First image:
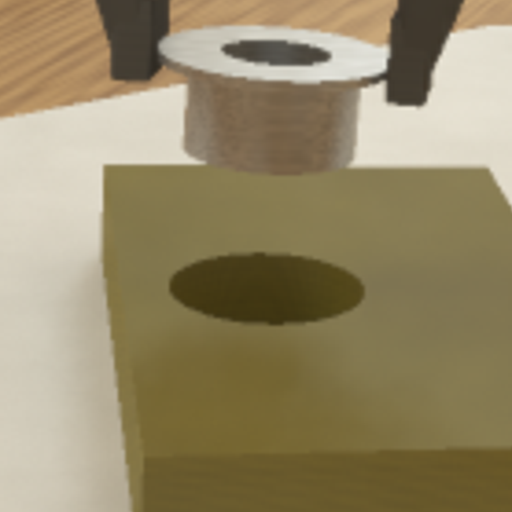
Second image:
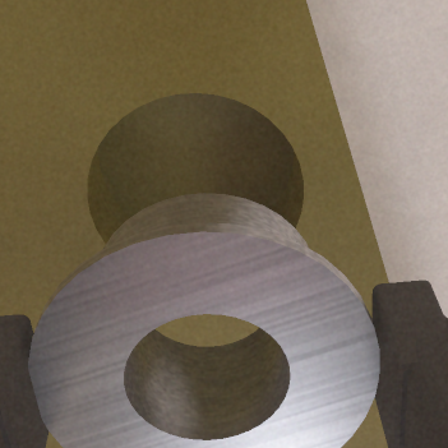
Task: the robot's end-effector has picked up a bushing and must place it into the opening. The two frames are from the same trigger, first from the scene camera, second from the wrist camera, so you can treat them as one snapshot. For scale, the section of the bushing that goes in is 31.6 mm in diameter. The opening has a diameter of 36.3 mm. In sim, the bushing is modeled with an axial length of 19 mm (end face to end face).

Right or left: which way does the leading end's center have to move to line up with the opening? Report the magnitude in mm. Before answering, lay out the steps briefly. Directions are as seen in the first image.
Leading end at [269, 150], opening at [267, 287]
Gap along the axis ≈ 26.2 mm
Pushed straight in, it lands at [262, 282]
Its miss has a component of 5.8 px left
Scale that way ≈ 5.42 px/mm
Offset = 5.8 / 5.42 = 1.1 mm
=> right, 1.1 mm

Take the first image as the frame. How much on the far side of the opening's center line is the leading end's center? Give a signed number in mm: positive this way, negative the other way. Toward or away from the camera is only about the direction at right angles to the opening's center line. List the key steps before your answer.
The first image: leading end at [269, 150], opening at [267, 287]
The second image: leading end at [207, 290], opening at [196, 196]
Let g be the gap along the axis, d the offset away from the first image's camera, and s the offset to the right in the first image
s ≈ -1.1 mm
In the first image it looks 25.2 mm out along the axis: 0.93 g + 0.37 d = 25.2
In the second image it looks 13.4 mm out along the axis: 0.44 g + 0.87 d + 0.21 s = 13.4
Solving: g = 26.1 mm, d = 2.5 mm
=> 2.5

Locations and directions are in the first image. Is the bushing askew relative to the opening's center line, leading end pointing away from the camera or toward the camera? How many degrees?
toward, 3 degrees
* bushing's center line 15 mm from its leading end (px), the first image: [275, 72]
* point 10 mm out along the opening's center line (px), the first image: [270, 237]
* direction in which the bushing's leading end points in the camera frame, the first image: [-0.10, 0.98, 0.19]
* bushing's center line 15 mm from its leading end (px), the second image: [207, 360]
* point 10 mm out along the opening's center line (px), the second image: [196, 224]
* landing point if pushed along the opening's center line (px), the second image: [206, 207]

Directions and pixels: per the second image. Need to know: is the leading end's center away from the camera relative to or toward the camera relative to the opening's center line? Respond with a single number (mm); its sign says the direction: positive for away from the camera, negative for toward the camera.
2.0

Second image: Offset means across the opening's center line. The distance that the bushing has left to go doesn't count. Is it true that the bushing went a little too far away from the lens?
Yes
